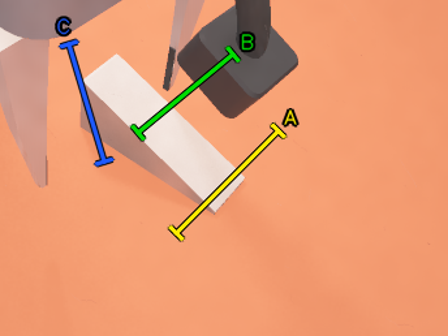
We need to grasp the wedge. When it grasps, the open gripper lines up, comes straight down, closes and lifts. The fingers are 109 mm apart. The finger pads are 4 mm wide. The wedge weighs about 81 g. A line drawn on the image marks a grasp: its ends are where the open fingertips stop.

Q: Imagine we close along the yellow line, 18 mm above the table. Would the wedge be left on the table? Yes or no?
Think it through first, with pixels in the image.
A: Open fingertips: [176, 233] and [278, 130]
Way in: clear.
Between the pads: nothing. They close 13 mm short of it.
Answer: Yes
